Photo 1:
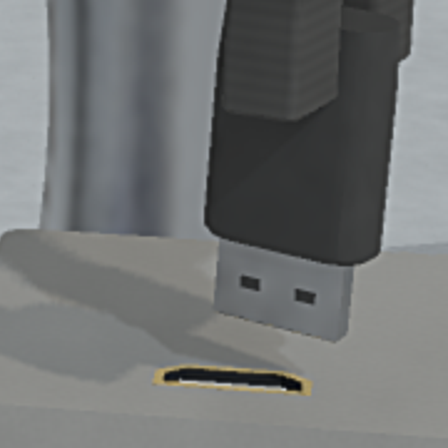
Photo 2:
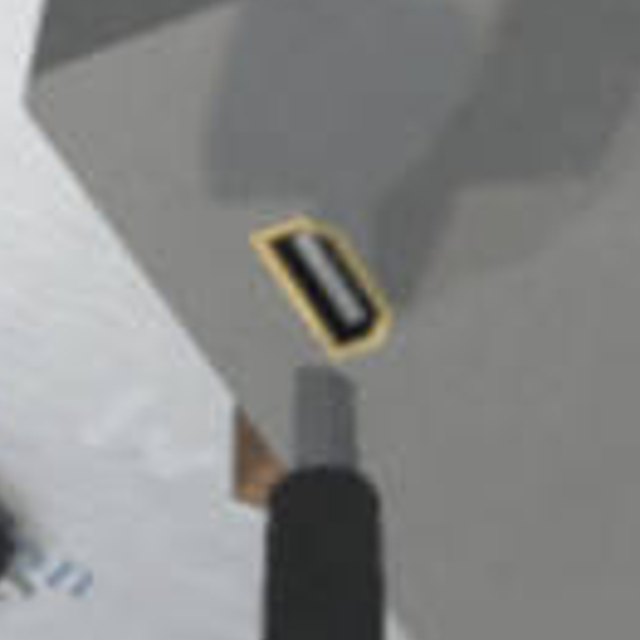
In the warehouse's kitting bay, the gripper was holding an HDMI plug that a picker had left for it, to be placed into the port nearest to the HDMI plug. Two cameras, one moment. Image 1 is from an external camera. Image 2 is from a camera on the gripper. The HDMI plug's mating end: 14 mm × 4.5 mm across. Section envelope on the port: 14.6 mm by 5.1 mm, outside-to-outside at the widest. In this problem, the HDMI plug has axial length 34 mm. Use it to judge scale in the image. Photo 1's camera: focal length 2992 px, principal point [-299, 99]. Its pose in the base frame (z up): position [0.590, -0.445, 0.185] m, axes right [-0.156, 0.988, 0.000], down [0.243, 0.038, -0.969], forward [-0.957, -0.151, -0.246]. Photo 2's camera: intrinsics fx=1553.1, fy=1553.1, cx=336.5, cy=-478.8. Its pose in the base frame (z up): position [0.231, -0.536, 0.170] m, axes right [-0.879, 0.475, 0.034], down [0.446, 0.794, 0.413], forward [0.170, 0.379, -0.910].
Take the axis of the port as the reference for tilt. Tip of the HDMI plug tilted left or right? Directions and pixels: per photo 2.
Right
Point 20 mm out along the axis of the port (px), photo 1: [241, 198]
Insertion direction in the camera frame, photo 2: [-0.03, -0.41, 0.91]
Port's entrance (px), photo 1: [233, 379]
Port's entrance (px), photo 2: [329, 286]
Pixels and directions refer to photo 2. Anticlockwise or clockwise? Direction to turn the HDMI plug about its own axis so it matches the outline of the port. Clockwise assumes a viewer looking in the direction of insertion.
Anticlockwise
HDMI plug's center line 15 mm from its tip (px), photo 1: [295, 187]
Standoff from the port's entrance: 7.7 mm
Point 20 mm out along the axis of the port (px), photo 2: [337, 525]
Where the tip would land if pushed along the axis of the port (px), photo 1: [279, 390]
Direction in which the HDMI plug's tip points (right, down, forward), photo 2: [0.00, -0.47, 0.88]
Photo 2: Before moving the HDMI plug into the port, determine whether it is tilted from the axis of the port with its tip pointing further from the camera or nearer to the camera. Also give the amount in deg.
Nearer, 3.5°
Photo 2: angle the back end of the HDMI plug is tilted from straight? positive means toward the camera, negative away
-3.5°
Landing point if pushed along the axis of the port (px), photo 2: [325, 332]
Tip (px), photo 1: [283, 321]
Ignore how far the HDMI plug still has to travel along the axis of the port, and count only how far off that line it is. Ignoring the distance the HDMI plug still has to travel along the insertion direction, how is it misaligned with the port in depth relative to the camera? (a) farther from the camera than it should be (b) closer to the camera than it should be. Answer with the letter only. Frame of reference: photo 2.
a
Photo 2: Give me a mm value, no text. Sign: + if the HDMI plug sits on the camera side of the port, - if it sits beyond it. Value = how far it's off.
-5.6
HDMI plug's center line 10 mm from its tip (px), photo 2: [326, 548]
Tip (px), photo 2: [328, 417]
